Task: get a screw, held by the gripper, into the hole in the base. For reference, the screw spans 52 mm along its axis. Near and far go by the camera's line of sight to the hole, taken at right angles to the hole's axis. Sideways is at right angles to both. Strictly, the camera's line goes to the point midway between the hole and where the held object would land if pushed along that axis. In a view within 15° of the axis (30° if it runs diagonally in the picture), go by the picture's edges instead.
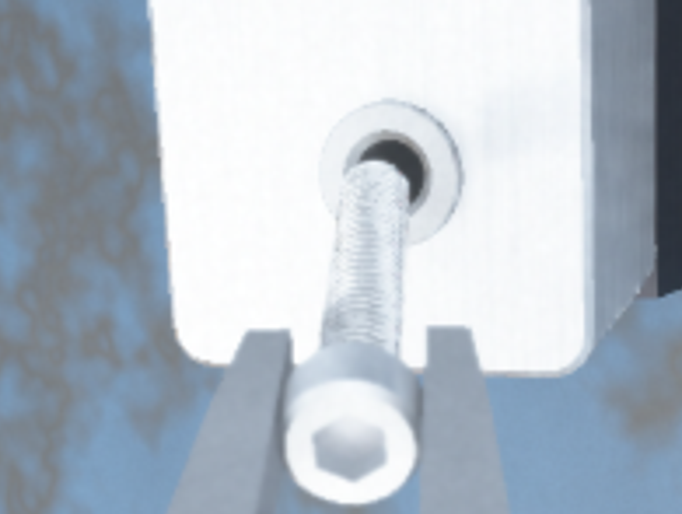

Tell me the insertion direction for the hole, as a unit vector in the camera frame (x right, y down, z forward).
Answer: [0.28, -0.25, 0.93]
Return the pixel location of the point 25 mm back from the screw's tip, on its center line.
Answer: [365, 297]
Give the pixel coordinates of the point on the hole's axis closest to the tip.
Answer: [362, 187]
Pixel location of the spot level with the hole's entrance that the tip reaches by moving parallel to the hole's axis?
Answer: [399, 181]
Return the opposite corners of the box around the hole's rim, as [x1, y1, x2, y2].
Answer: [353, 140, 421, 212]
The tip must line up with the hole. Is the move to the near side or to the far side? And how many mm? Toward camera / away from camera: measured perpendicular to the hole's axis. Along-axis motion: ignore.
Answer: far side, 1.1 mm
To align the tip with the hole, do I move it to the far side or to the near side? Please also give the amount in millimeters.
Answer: far side, 1.1 mm
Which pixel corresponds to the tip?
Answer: [375, 192]
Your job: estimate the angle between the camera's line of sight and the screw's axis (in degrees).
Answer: 24°
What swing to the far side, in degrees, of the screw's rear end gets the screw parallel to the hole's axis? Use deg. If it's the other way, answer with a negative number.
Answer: 6
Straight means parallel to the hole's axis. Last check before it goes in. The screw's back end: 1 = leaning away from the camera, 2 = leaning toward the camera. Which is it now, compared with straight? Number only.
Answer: 2
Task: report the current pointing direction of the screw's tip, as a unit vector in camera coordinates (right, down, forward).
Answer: [0.03, -0.51, 0.86]
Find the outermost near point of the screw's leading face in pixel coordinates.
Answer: [405, 177]
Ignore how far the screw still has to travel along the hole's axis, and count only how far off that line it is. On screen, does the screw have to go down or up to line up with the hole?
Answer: Up
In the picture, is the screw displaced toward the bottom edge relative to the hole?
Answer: Yes
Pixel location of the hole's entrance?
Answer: [387, 176]
